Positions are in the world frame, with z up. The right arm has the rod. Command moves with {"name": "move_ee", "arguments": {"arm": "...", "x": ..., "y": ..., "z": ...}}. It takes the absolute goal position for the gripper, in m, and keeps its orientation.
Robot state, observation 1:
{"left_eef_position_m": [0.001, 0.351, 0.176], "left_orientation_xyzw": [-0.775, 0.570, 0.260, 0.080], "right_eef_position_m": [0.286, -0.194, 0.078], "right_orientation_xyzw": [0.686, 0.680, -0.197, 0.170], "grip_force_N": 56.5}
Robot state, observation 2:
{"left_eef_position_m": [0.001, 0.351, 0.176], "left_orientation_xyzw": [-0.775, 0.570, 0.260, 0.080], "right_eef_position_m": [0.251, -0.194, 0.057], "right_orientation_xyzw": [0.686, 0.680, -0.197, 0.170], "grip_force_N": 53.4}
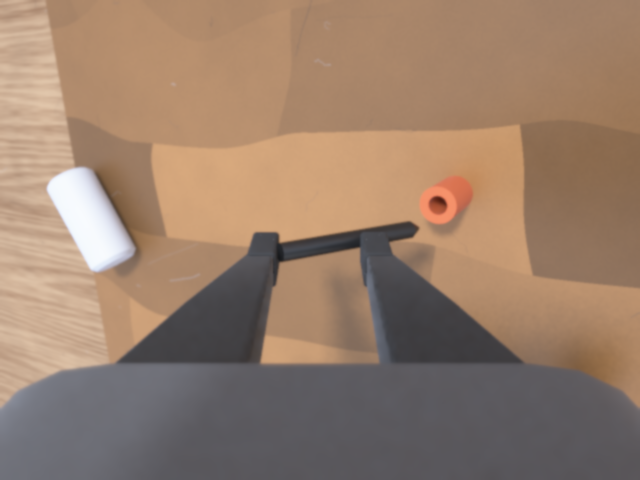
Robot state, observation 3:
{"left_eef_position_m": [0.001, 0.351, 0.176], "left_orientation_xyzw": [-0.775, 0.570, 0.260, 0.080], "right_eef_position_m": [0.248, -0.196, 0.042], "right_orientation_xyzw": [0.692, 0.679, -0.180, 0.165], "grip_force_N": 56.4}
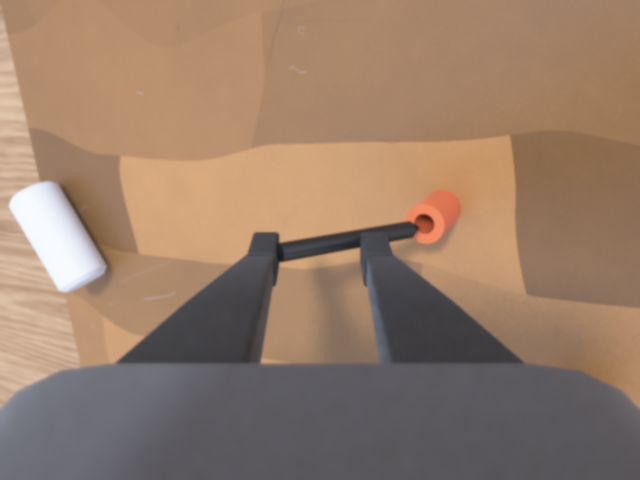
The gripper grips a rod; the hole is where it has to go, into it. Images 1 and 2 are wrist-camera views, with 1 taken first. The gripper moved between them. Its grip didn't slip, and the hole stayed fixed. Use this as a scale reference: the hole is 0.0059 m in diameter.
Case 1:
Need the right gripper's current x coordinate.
0.248 m
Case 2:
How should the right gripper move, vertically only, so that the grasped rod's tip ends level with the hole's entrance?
{"name": "move_ee", "arguments": {"arm": "right", "x": 0.248, "y": -0.196, "z": 0.040}}
